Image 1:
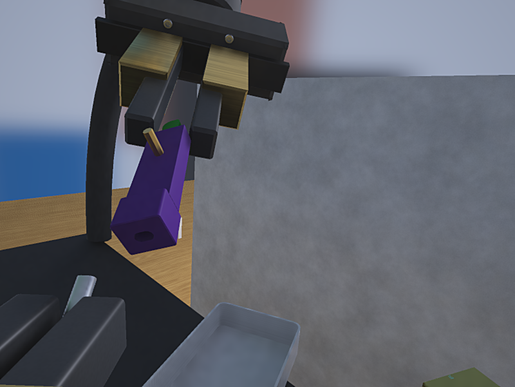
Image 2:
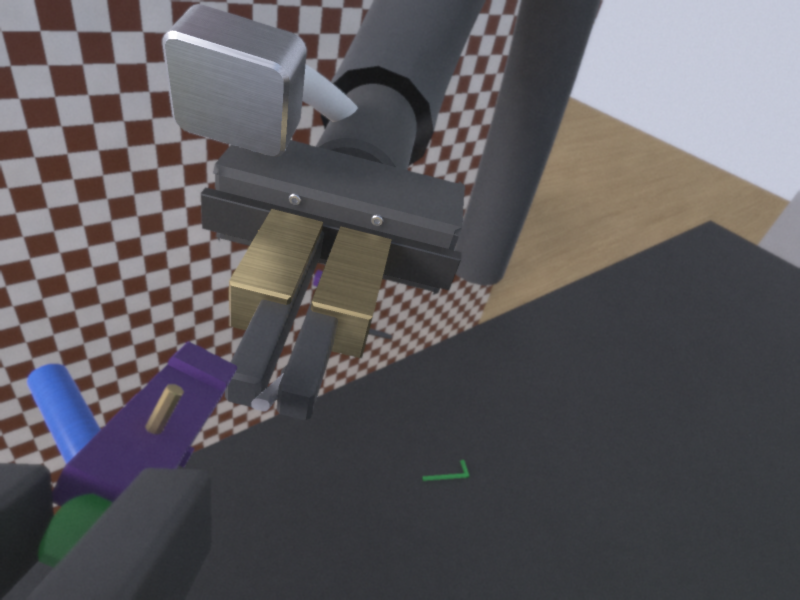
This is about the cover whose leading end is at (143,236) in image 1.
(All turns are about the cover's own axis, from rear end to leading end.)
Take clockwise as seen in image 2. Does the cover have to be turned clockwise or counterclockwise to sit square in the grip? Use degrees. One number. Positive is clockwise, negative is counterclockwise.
-27.9

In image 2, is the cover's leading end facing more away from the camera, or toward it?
Away
